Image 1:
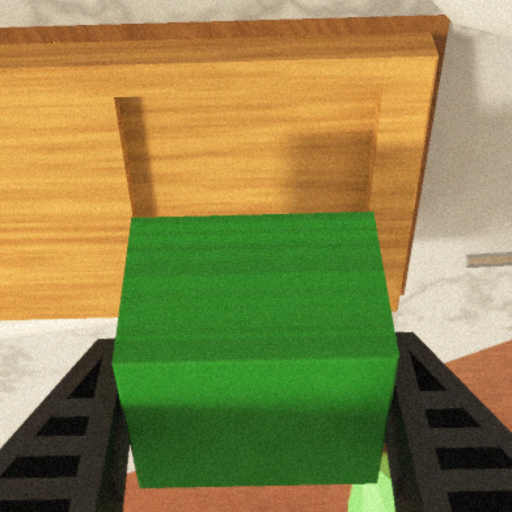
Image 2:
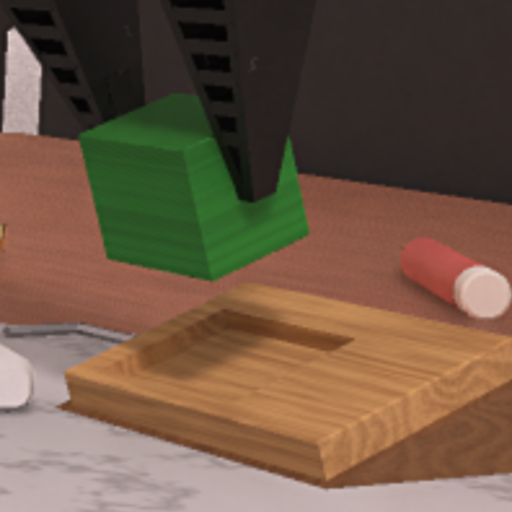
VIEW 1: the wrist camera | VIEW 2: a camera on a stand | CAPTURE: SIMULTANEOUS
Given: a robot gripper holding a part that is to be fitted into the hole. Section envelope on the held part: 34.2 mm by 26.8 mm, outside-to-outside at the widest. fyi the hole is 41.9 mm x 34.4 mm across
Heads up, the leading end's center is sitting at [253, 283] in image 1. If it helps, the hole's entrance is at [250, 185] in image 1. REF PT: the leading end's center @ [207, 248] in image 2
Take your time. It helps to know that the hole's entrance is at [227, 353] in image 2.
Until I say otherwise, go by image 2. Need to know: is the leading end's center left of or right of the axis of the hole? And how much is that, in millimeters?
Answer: right, 0.7 mm
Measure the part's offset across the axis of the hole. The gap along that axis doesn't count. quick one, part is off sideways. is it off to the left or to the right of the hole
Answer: to the right
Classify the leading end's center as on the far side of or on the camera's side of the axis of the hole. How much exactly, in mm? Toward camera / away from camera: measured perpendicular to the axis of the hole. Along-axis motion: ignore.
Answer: far side, 0.8 mm
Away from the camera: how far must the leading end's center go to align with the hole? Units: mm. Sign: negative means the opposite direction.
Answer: -0.8
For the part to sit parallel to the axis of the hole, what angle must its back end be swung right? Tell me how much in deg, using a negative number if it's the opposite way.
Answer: 0.0
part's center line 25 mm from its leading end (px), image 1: [256, 410]
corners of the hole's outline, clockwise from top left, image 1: [113, 97], [382, 89], [363, 259], [140, 265]
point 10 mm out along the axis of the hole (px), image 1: [250, 222]
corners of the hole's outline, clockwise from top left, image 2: [103, 368], [223, 309], [356, 338], [232, 403]
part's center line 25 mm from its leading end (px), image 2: [181, 135]
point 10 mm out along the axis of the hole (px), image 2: [217, 309]
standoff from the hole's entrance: 23.4 mm
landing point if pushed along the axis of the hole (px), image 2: [230, 351]
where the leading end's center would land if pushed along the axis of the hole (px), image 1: [251, 191]
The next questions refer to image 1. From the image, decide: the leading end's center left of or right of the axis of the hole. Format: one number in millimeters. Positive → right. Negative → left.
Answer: +0.3
